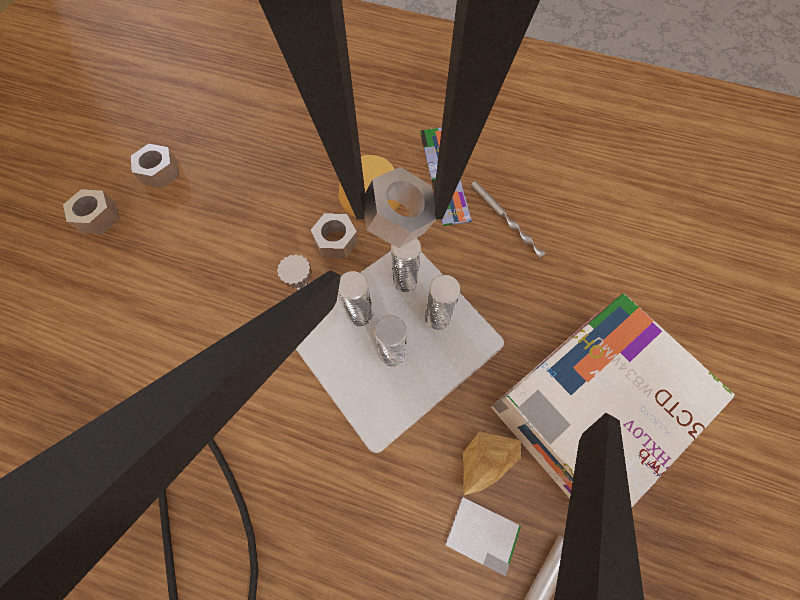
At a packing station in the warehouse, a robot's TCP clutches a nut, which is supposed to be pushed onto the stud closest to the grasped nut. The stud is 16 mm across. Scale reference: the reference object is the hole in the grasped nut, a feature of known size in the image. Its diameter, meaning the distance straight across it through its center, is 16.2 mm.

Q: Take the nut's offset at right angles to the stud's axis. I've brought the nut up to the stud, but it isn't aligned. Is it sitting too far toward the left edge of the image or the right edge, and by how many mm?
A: The left edge, 6.0 mm

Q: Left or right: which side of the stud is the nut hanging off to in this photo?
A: left

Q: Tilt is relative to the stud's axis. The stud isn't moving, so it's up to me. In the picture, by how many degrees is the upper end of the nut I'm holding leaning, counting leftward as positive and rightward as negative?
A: -22°

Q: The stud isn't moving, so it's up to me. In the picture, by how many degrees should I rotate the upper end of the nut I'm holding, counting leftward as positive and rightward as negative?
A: 22°

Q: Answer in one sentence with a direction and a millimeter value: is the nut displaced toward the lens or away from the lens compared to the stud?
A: It is displaced 8.8 mm toward the lens.

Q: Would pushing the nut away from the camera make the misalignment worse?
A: No
